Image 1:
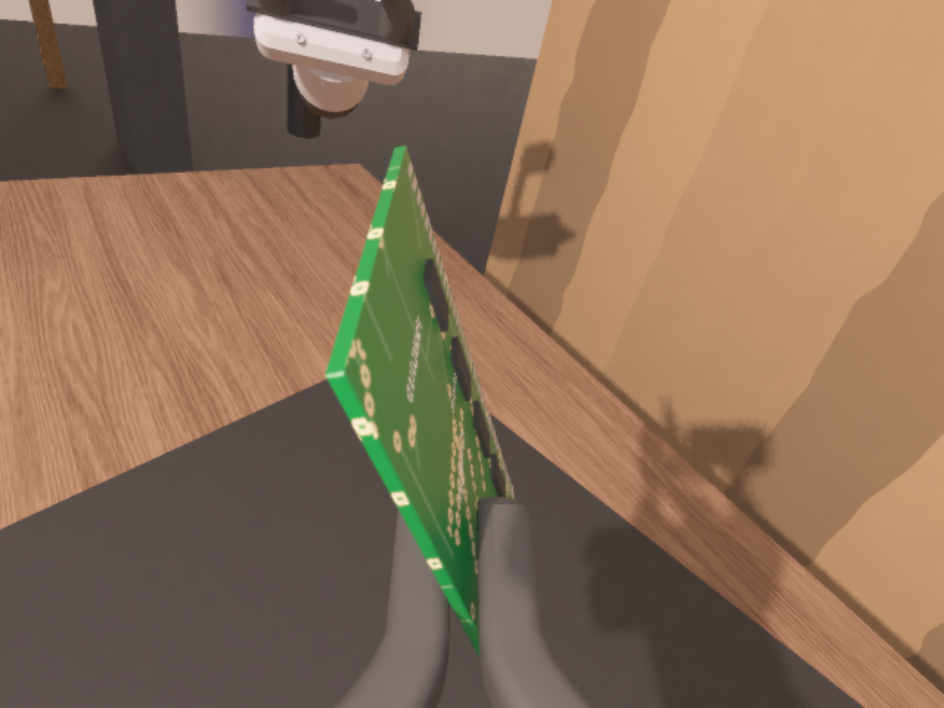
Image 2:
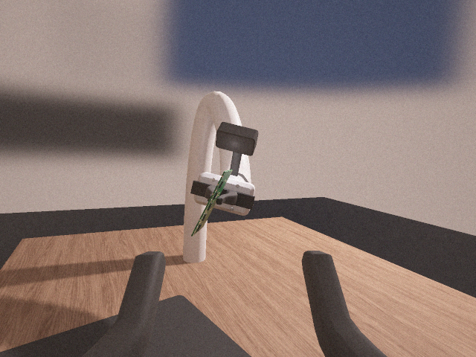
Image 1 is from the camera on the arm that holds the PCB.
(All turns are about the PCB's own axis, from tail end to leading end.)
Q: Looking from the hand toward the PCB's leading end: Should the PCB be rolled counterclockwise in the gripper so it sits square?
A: no
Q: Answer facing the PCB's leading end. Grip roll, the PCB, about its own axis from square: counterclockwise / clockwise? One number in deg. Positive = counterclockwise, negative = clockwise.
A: -14
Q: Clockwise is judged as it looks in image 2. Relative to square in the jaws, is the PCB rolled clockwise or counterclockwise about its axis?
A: clockwise
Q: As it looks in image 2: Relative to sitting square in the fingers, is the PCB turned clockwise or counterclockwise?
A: clockwise
